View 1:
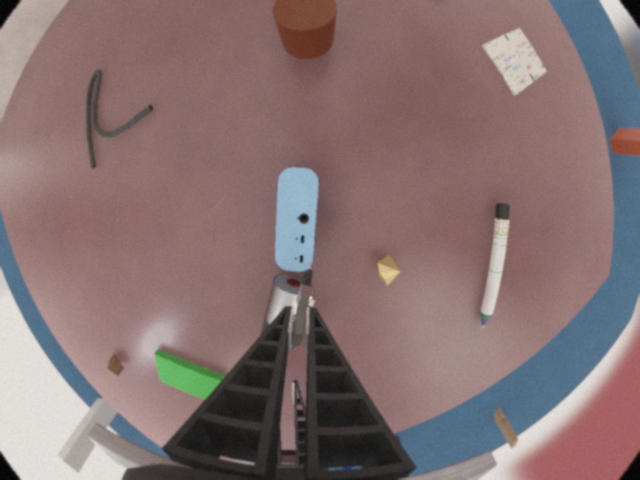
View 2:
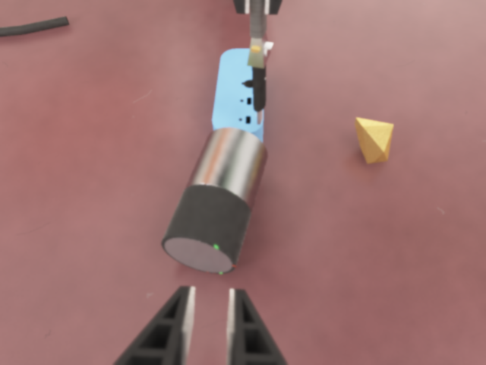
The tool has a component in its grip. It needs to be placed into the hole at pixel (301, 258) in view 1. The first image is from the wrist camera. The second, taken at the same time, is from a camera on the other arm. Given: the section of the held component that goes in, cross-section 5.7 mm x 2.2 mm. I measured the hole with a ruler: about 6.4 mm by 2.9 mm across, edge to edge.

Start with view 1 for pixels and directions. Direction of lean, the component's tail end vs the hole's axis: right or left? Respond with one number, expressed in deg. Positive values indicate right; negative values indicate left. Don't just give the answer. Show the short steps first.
Tip at [309, 269]
50 mm back along its center line: [302, 304]
If it were straight, that would be at [305, 305]
The difference has a component of 2.3 px left
At about 1.84 px/mm, that's 2.3 / 1.84 = 1.2 mm
Its tail end leans asin(1.2 / 50) = 1° that way, so its tip points right
=> -1
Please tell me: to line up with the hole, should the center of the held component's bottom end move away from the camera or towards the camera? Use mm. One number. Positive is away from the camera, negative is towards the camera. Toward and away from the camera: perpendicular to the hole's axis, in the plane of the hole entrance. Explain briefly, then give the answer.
View 1: tip at [309, 269], hole at [301, 258]
View 2: tip at [259, 121], hole at [248, 119]
Let g be the gap along the axis, d the offset away from view 1's camera, and s the offset to the right in view 1
s ≈ 6.9 mm
In view 1 it looks 6.4 mm out along the axis: 0.36 g + 0.93 d - 0.05 s = 6.4
In view 2 it looks -0.7 mm out along the axis: 0.72 g - 0.69 d - 0.09 s = -0.7
Solving: g = 5.0 mm, d = 5.3 mm
=> -5.3
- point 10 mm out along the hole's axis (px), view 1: [300, 263]
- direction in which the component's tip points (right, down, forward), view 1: [0.03, -0.27, 0.96]
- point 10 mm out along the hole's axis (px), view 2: [248, 106]
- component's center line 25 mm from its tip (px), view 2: [259, 82]
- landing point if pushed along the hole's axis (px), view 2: [259, 127]
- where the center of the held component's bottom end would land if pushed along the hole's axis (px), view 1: [309, 266]
